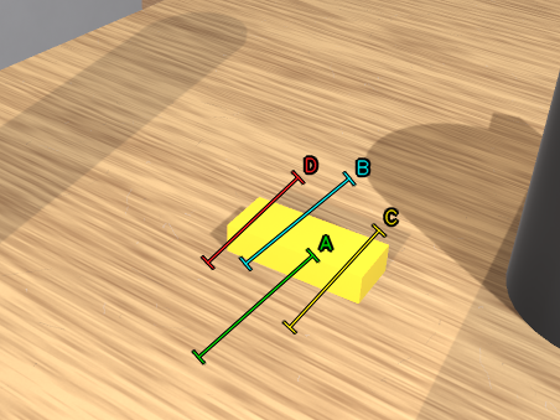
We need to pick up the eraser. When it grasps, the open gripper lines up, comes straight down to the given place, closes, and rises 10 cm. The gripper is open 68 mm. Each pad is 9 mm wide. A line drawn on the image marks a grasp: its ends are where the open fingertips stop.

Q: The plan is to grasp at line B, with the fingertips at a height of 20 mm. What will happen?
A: The fingers miss it, and close on air.
